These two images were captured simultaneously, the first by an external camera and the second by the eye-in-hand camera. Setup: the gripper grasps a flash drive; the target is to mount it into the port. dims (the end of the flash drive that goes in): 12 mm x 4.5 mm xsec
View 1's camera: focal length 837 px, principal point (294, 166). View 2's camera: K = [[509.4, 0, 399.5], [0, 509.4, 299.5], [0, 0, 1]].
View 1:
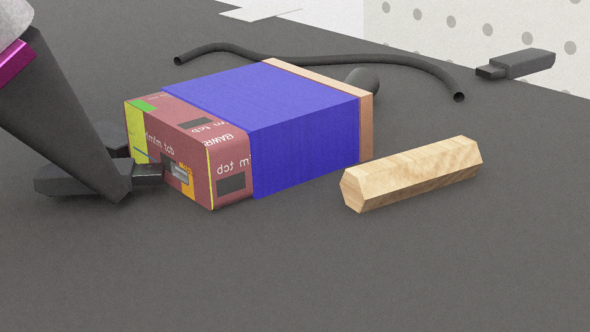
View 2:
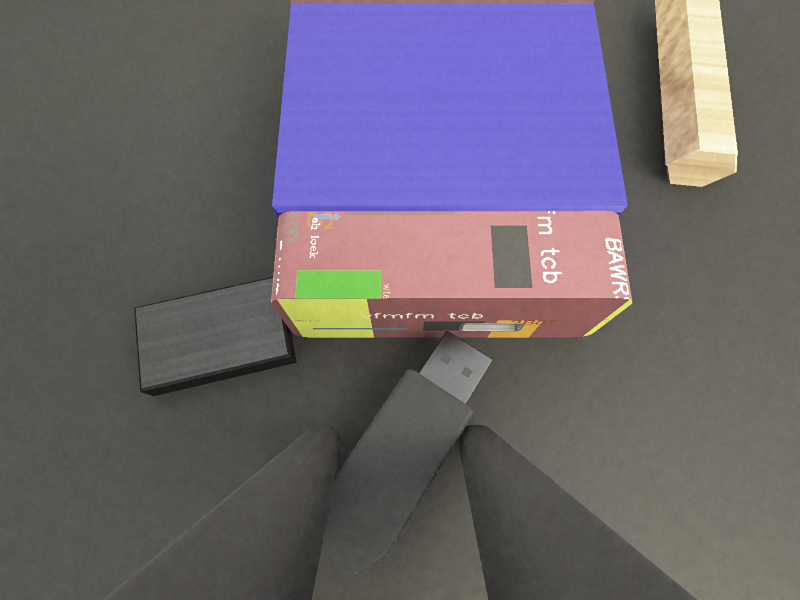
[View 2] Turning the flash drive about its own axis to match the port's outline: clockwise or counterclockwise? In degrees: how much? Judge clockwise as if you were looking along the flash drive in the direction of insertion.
0°

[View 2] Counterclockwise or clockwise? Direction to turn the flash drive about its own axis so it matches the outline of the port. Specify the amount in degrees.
0°

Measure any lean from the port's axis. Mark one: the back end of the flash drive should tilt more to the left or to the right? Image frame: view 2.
right

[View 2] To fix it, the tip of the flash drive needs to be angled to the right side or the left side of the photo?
It needs to be angled to the left side.

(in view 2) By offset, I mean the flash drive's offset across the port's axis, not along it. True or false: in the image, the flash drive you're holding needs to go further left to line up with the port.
False

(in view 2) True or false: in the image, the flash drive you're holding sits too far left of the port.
True

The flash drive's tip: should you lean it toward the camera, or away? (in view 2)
toward

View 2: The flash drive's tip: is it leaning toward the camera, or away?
away

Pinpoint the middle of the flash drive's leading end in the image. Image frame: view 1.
(163, 173)

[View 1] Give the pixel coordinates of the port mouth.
(179, 173)

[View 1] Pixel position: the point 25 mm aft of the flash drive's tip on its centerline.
(101, 176)

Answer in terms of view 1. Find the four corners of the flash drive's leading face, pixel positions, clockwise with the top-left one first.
(164, 162), (165, 172), (162, 184), (161, 174)

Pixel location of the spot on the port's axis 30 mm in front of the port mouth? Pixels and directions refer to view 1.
(111, 195)

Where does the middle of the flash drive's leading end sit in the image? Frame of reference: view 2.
(468, 347)

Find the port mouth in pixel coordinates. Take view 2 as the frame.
(491, 327)

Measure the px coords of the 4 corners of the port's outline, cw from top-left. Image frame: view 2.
(464, 324), (521, 324), (516, 330), (461, 330)

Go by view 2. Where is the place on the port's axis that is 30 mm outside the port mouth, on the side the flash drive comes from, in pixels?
(499, 467)

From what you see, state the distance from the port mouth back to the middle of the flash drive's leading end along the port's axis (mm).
4.5

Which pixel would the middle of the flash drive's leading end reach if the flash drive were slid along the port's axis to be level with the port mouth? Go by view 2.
(467, 327)

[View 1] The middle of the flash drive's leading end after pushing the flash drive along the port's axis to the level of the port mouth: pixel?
(173, 170)

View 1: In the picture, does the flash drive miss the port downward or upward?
It misses upward in the picture.

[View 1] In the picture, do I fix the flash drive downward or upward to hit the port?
Fix it downward in the picture.
